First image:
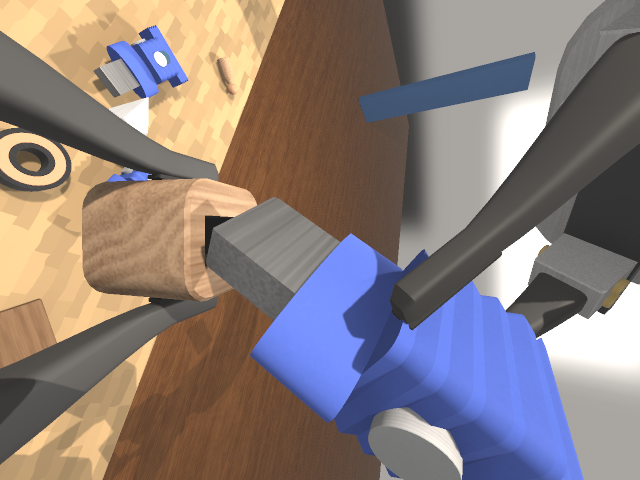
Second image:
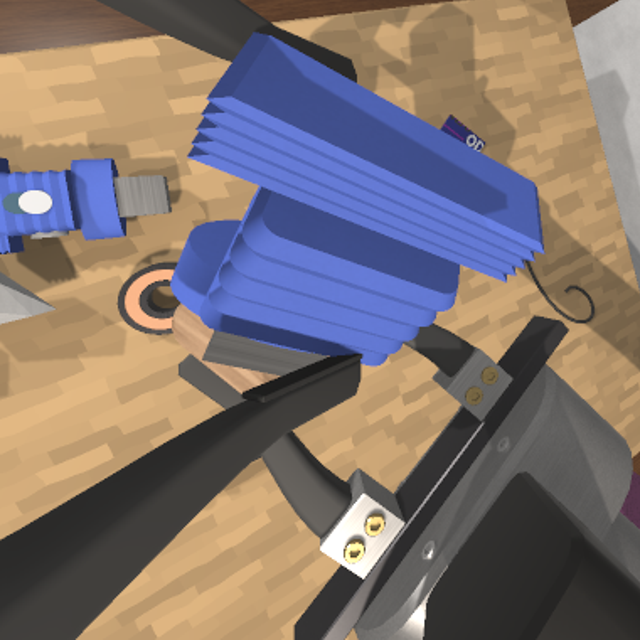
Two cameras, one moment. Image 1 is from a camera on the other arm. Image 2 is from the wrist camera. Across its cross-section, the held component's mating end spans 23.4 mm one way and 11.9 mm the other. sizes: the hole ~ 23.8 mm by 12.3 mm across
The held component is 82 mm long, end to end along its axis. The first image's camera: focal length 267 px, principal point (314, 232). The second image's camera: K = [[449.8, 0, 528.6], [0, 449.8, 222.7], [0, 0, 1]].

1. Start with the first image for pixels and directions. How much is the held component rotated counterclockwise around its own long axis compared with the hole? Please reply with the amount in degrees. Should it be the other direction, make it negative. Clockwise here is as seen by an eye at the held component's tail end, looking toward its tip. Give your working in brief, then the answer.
Across its tip, its midline runs from (209, 245) to (267, 212)
Matched to the hole, that would run from (217, 226) to (260, 226)
So it's rolled about 28° counterclockwise
Answer: 28
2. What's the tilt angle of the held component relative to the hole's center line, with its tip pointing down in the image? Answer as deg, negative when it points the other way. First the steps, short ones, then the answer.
Tip at (242, 226)
50 mm back along its center line: (406, 351)
If it were straight, that would be at (449, 229)
The difference has a component of 125.0 px down in the image
At about 4.47 px/mm, that's 125.0 / 4.47 = 28.0 mm
Its tail end leans asin(28.0 / 50) = 34° that way, so its tip points up in the image
Answer: -34
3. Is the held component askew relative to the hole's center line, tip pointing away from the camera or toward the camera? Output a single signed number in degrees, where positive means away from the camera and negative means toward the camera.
-1
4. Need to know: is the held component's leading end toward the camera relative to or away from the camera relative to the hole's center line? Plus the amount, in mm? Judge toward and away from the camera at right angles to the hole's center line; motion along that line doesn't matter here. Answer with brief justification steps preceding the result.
Tip at (242, 226), hole at (231, 238)
Gap along the axis ≈ 5.9 mm
Pushed straight in, it lands at (221, 226)
Its miss has a component of 9.6 px toward the camera
Scale that way ≈ 1.96 px/mm
Offset = 9.6 / 1.96 = 4.9 mm
Answer: 4.9 mm toward
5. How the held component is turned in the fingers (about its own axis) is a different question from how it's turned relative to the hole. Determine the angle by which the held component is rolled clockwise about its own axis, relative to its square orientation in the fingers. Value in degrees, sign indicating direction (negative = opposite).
29
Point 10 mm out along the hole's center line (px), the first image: (263, 239)
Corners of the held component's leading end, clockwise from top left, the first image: (213, 228), (273, 197), (262, 226), (205, 261)
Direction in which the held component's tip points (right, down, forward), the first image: [-0.80, -0.57, 0.18]
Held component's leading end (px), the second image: (261, 349)
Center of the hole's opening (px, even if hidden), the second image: (262, 326)
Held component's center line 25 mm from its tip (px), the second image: (295, 307)
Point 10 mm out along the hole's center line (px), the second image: (254, 327)
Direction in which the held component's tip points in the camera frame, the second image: [-0.63, 0.54, 0.55]
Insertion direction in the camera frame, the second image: [-0.34, 0.19, 0.92]
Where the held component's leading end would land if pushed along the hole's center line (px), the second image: (266, 348)
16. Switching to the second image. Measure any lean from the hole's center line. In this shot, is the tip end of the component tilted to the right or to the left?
It's tilted to the left.
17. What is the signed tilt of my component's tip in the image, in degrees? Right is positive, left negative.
-22°
